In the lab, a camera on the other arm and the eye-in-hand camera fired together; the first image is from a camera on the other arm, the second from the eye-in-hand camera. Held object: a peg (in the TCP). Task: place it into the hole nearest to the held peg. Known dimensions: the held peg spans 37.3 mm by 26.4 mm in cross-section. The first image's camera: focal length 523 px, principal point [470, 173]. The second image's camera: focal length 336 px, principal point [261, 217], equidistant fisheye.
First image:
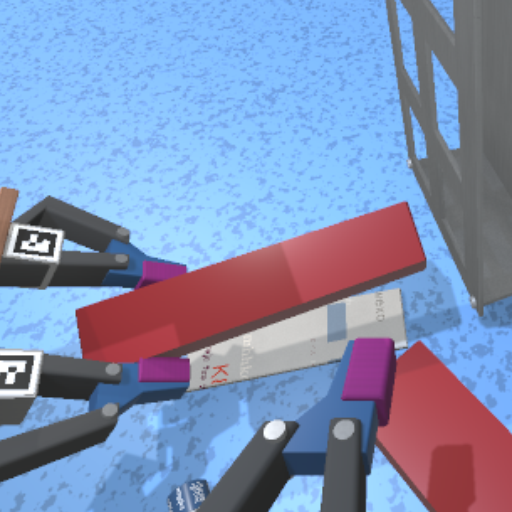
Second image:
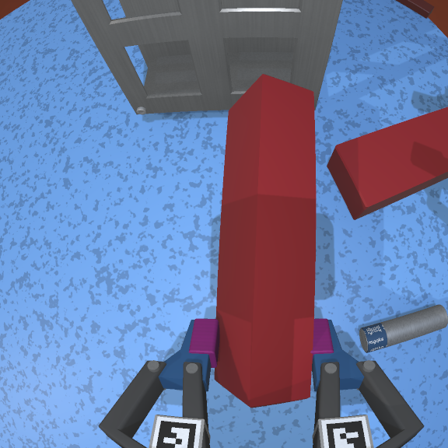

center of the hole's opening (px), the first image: [451, 214]
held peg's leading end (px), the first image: [417, 237]
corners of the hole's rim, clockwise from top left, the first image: [436, 159], [462, 209], [464, 267], [442, 219]
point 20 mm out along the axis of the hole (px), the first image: [409, 228]
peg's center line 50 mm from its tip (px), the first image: [307, 274]
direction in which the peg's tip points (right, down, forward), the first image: [0.94, -0.30, 0.17]
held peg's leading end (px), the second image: [268, 99]
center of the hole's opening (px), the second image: [260, 68]
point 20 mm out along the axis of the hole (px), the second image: [260, 100]
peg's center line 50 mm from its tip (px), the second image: [265, 199]
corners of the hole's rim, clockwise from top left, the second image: [225, 39], [295, 39], [289, 93], [232, 93]
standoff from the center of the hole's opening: 17.8 mm
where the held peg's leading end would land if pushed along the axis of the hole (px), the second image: [268, 71]
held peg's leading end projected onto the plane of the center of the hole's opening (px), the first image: [454, 224]
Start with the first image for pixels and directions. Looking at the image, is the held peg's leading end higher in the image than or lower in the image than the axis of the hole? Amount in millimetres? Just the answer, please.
lower, 4.8 mm
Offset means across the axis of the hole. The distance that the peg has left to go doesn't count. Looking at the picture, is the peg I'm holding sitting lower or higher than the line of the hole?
lower
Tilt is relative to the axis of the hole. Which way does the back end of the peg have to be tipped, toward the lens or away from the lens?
Toward the lens
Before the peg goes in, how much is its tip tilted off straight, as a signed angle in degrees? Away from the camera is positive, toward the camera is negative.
-4°
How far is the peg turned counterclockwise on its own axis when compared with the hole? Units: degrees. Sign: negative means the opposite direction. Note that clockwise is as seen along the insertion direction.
-28
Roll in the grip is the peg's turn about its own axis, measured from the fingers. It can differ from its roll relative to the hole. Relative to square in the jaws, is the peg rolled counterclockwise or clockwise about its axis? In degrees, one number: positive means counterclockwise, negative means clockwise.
-28
